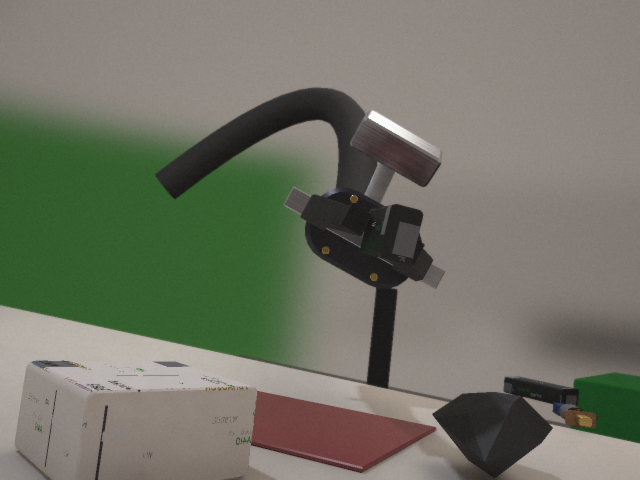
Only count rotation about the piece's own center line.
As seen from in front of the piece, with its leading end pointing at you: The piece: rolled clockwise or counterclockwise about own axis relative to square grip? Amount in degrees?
Counterclockwise, 15°
